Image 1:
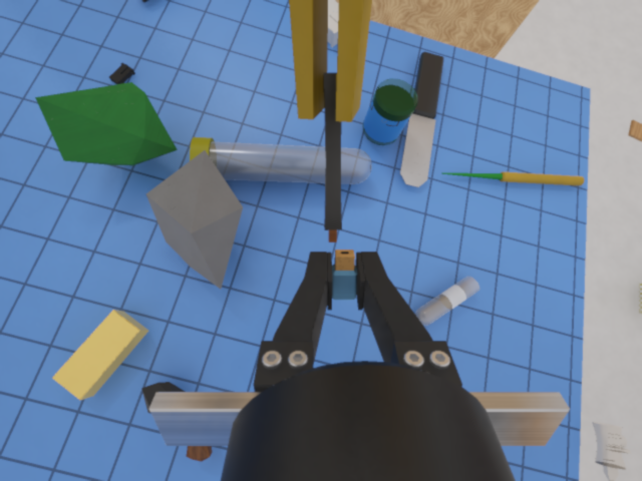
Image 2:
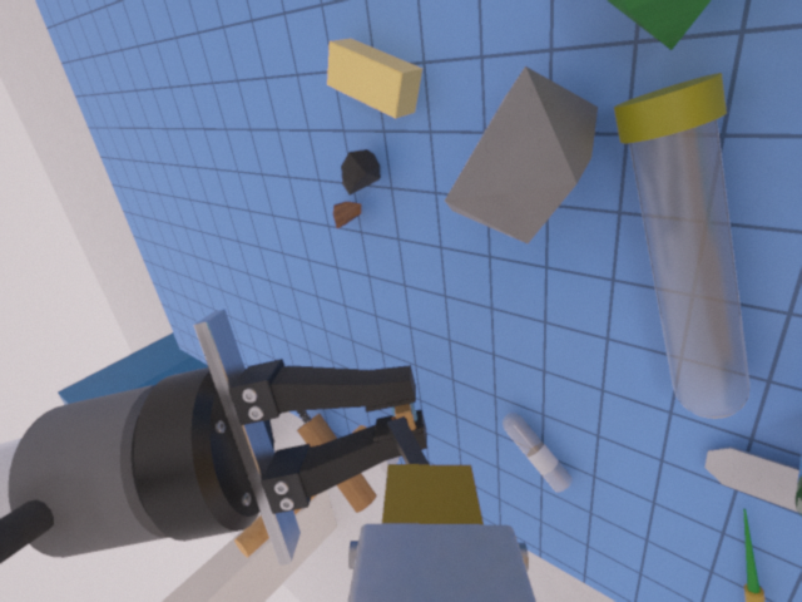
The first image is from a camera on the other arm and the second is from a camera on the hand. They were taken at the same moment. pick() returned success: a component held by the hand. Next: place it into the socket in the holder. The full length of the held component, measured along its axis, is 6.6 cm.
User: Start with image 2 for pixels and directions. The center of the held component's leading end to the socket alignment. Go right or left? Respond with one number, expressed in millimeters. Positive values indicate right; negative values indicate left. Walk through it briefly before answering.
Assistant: Tip at (394,420), socket at (405,422)
Gap along the axis ≈ 7.3 mm
Pushed straight in, it lands at (393,412)
Its miss has a component of 10.4 px left
Scale that way ≈ 2.46 px/mm
Offset = 10.4 / 2.46 = 4.2 mm
=> 4.2
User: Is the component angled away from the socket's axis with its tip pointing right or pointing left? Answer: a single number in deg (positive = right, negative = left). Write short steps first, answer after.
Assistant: Tip at (394,420)
30 mm back along its center line: (414,457)
If it were straight, that would be at (399,463)
The difference has a component of 15.0 px right
At about 3.03 px/mm, that's 15.0 / 3.03 = 5.0 mm
Its tail end leans asin(5.0 / 30) = 10° that way, so its tip points left
=> -10
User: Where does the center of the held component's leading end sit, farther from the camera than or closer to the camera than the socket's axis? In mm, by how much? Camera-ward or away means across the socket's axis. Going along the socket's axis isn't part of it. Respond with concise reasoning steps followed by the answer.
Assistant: Image 2: tip at (394,420), socket at (405,422)
Image 1: tip at (332,242), socket at (344,252)
Let g be the gap along the axis, d the offset away from image 2's camera, and s the offset to the right in image 2
s ≈ -4.2 mm
In image 2 it looks -1.3 mm out along the axis: 0.46 g + 0.89 d + 0.02 s = -1.3
In image 1 it looks 4.4 mm out along the axis: 0.87 g - 0.01 d + 0.49 s = 4.4
Solving: g = 7.4 mm, d = -5.2 mm
=> 5.2 mm closer
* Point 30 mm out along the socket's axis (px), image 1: (347,188)
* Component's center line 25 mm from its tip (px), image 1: (332,183)
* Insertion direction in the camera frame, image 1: [0.00, 0.89, 0.46]
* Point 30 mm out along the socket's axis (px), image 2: (412,462)
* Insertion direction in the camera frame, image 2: [-0.07, -0.22, 0.97]
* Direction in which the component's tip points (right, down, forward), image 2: [-0.23, -0.17, 0.96]
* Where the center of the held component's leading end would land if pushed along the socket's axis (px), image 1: (332,256)
